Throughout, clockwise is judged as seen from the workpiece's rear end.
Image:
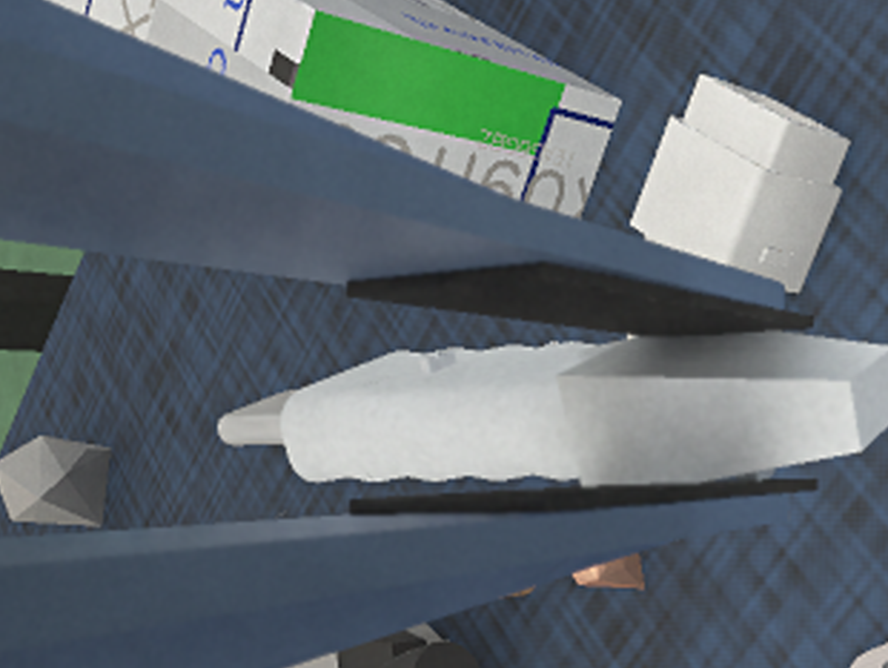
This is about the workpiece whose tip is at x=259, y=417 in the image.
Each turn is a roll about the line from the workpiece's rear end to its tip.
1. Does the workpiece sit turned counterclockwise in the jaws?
Yes
